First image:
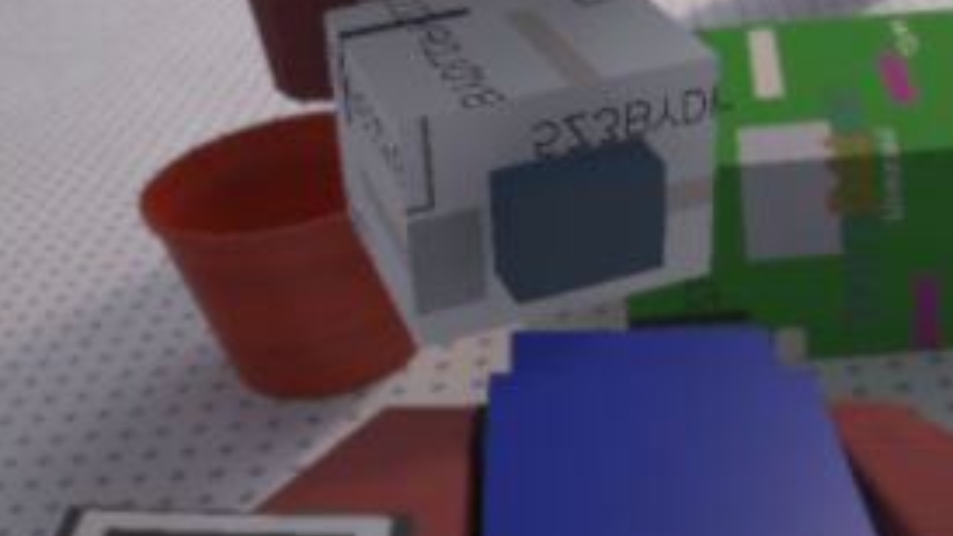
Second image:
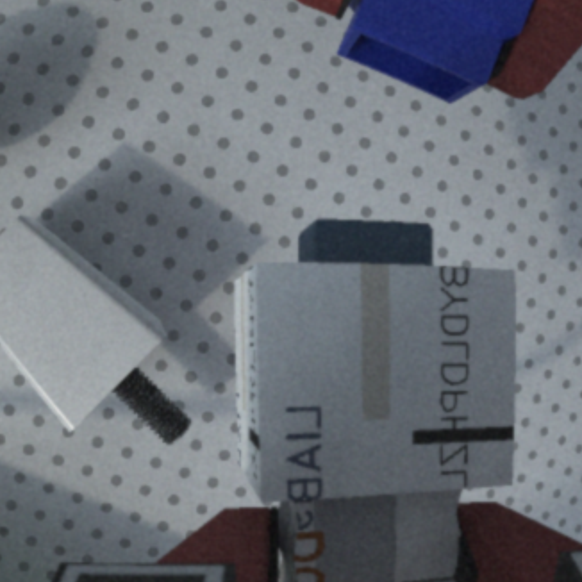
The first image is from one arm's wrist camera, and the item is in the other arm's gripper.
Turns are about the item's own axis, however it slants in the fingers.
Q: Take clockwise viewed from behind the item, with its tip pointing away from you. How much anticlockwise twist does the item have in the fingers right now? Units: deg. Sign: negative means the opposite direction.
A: -10

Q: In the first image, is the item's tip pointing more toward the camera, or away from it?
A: toward
